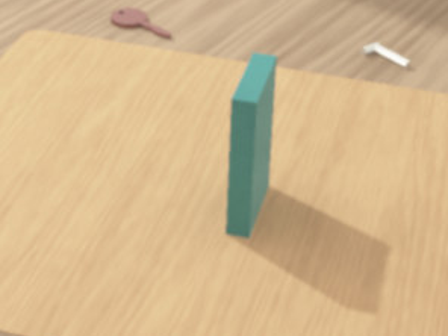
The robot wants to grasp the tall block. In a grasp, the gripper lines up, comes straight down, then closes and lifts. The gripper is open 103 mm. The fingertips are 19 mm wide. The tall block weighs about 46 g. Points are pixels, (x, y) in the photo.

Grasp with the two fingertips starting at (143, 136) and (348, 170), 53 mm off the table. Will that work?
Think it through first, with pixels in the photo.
Way in: clear.
The fingers overlap it by 28 mm from their tips.
Width at the pads: 12 mm
Once gripped, the pads press on it head-on.
Weight: about 46 g
Center of mass: (251, 145), 23 mm horizontally from the middle of where it's gripped
The pads can hold that.
Answer: Yes
